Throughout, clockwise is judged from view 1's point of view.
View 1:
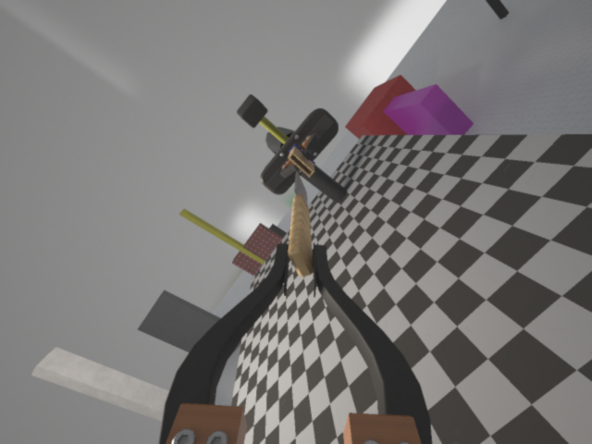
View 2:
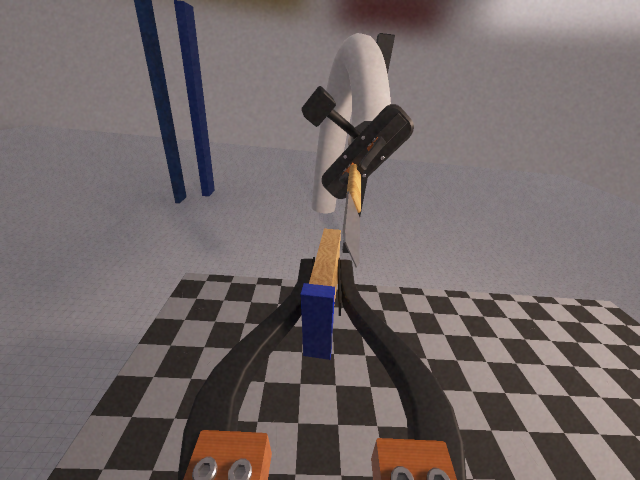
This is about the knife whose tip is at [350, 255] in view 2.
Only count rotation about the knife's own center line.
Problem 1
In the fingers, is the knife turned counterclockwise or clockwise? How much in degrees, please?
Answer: Counterclockwise, 25°
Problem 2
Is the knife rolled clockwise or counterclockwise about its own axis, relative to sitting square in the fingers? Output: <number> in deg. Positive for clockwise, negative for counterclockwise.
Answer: -25
